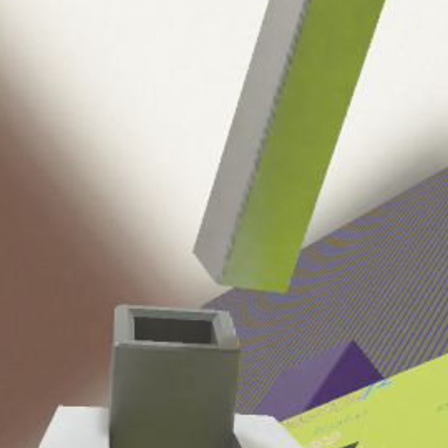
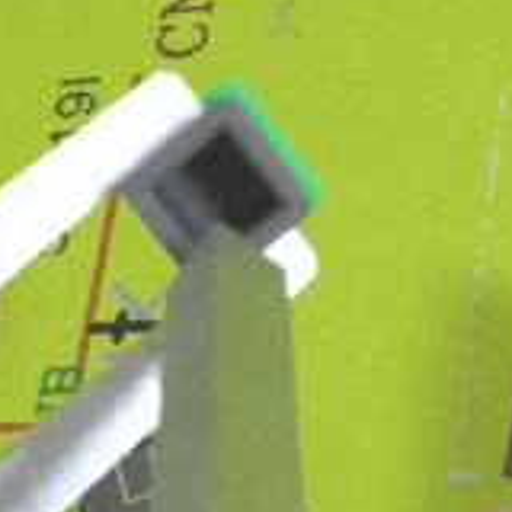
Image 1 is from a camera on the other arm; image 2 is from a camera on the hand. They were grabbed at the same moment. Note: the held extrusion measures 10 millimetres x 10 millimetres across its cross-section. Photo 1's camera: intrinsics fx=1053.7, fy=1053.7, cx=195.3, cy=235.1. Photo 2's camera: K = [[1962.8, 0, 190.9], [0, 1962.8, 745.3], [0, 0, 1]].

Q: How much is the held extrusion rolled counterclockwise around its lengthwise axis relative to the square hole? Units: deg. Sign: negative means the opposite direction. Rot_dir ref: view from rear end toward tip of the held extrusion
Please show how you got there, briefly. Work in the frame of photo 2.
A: Across its tip, its midline runs from (189, 255) to (263, 305)
Matched to the square hole, that would run from (198, 246) to (254, 314)
So it's rolled about 16° counterclockwise
So: 16
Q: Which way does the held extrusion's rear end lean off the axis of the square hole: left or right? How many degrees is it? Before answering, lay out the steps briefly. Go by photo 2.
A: Tip at (227, 280)
50 mm back along its center line: (226, 470)
If it were straight, that would be at (211, 351)
The difference has a component of 14.8 px right
At about 11.37 px/mm, that's 14.8 / 11.37 = 1.3 mm
Its rear end leans asin(1.3 / 50) = 1° that way, so its tip points left
So: right, 1°
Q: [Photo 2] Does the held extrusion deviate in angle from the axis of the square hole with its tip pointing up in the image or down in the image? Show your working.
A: Tip at (227, 280)
50 mm back along its center line: (226, 470)
If it were straight, that would be at (211, 351)
The difference has a component of 121.8 px down in the image
At about 11.35 px/mm, that's 121.8 / 11.35 = 10.7 mm
Its rear end leans asin(10.7 / 50) = 12° that way, so its tip points up in the image
So: up
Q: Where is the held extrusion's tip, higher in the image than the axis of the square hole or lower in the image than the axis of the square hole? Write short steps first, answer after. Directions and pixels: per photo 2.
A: Tip at (227, 280), square hole at (216, 199)
Gap along the axis ≈ 9.2 mm
Pushed straight in, it lands at (229, 271)
Its miss has a component of 71.8 px down in the image
Scale that way ≈ 9.0 px/mm
Offset = 71.8 / 9.0 = 8.0 mm
So: lower
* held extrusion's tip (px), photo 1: (238, 271)
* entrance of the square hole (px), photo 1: (175, 326)
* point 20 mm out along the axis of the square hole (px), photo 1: (188, 179)
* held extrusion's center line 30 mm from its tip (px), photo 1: (311, 45)
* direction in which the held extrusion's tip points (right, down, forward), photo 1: [-0.27, 0.90, 0.34]
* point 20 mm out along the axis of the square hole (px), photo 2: (210, 215)
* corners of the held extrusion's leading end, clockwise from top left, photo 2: (215, 218), (290, 269), (237, 340), (164, 291)
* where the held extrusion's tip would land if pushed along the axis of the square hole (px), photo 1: (232, 338)
